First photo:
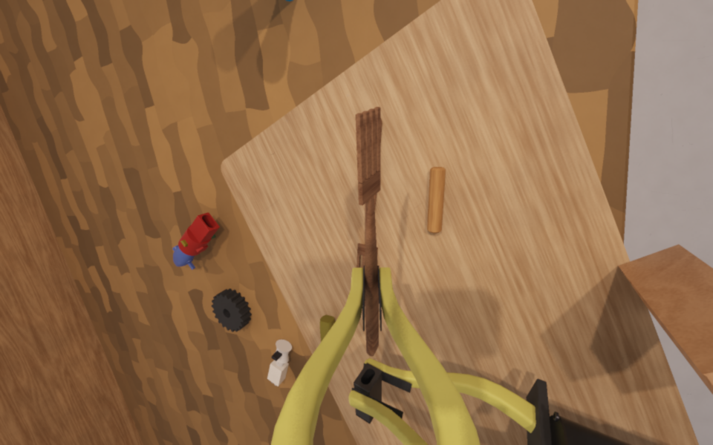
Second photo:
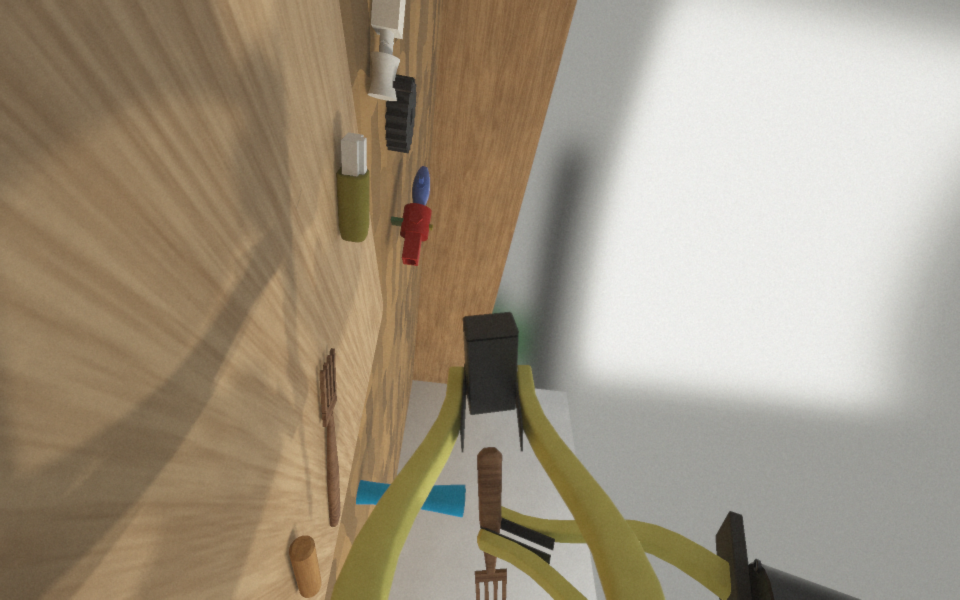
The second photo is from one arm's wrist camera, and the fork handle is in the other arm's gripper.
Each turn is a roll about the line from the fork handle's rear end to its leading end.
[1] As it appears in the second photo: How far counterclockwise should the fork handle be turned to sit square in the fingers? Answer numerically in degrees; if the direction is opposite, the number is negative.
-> -27
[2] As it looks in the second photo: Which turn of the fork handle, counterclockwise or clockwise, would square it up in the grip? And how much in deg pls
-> Clockwise, 27°
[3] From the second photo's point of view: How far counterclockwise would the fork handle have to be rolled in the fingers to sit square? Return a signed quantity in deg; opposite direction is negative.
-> -27
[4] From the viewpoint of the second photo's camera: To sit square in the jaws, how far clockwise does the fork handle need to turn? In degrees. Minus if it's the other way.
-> 27
